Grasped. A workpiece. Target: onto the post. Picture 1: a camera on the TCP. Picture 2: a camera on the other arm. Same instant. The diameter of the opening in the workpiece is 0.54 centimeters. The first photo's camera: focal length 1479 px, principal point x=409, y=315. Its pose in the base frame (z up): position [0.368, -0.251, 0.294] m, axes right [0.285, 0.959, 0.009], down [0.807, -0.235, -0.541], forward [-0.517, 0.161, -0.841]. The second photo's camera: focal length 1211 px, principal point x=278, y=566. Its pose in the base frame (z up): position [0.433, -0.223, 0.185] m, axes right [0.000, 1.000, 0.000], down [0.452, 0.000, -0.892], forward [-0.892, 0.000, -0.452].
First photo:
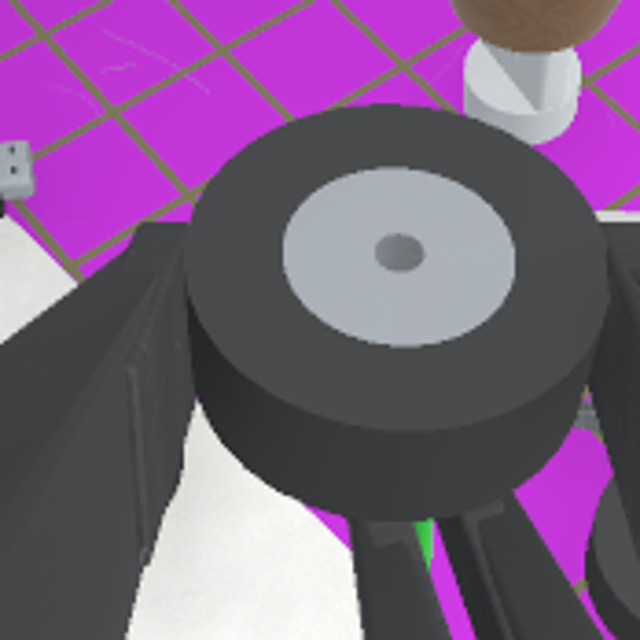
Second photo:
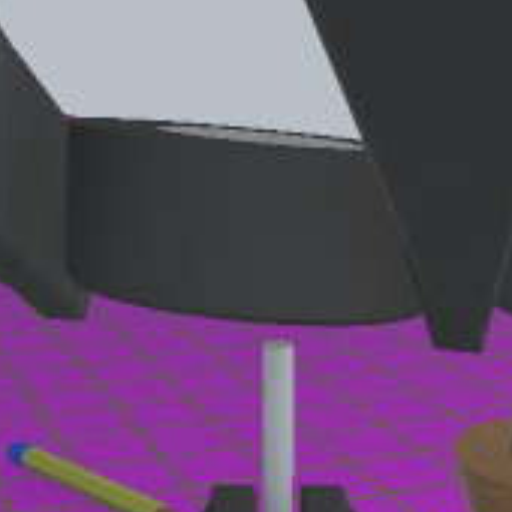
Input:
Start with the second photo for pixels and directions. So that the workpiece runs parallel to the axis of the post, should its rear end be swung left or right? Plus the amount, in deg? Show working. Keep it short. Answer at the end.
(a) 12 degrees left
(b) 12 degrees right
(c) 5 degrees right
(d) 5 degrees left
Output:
Bottom at x=249, y=288
10 mm back along its center line: x=256, y=205
If it were straight, that would be at x=248, y=206
The difference has a component of 7.6 px right
At about 8.28 px/mm, that's 7.6 / 8.28 = 0.9 mm
Its rear end leans asin(0.9 / 10) = 5° that way, so its bottom points left
Answer: d

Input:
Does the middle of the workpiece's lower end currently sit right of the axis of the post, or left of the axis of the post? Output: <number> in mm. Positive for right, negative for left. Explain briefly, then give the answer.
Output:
Bottom at x=249, y=288, post at x=278, y=344
Gap along the axis ≈ 7.4 mm
Pushed straight on, it lands at x=250, y=346
Its miss has a component of 28.0 px left
Scale that way ≈ 7.85 px/mm
Offset = 28.0 / 7.85 = 3.6 mm
Answer: -3.6

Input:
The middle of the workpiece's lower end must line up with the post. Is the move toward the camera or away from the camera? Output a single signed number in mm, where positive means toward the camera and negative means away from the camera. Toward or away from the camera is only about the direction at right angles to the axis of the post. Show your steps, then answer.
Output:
The second photo: bottom at x=249, y=288, post at x=278, y=344
The first photo: bottom at x=389, y=355, post at x=415, y=372
Let g be the gap along the axis, d the offset away from the second photo's camera, and s the offset to the right in the second photo
s ≈ -3.6 mm
In the second photo it looks 6.8 mm out along the axis: 0.96 g + 0.28 d = 6.8
In the first photo it looks 1.9 mm out along the axis: 0.51 g + 0.82 d + 0.27 s = 1.9
Solving: g = 7.4 mm, d = -1.1 mm
Answer: -1.1

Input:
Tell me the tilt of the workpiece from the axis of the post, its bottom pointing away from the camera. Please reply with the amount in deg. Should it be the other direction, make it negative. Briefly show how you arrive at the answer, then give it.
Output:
If it were straight, the workpiece would be seen about 76° from end-on
It's seen about 81° from end-on
Its rear end leans 81 - 76 = 5° away from the camera, so its bottom points toward the camera
Answer: -5
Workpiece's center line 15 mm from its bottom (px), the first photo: x=397, y=270
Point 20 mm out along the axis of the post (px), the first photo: x=416, y=277
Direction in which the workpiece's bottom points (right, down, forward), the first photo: [-0.07, 0.62, 0.78]
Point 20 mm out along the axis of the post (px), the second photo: x=278, y=182
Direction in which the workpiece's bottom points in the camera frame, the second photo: [-0.09, 0.92, 0.38]
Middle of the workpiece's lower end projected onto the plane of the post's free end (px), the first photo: x=389, y=387

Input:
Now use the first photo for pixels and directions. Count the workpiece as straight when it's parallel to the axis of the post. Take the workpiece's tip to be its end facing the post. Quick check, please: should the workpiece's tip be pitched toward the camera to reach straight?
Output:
No
